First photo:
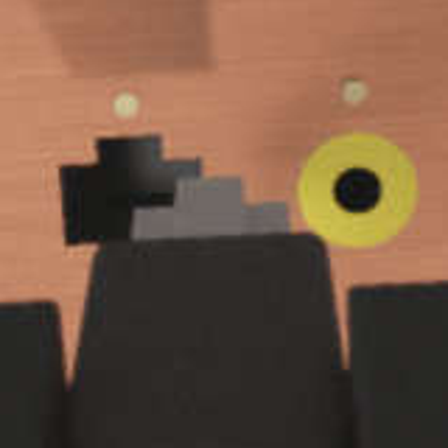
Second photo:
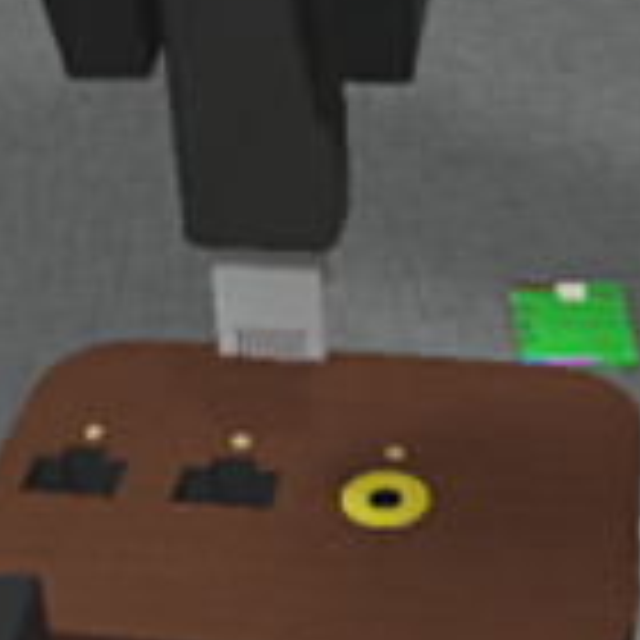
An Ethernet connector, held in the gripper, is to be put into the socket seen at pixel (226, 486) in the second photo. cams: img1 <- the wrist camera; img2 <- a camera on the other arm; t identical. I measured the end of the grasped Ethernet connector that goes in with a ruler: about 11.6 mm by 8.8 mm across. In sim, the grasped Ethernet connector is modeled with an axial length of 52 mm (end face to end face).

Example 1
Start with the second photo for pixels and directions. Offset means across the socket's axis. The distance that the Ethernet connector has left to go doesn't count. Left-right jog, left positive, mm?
7 mm
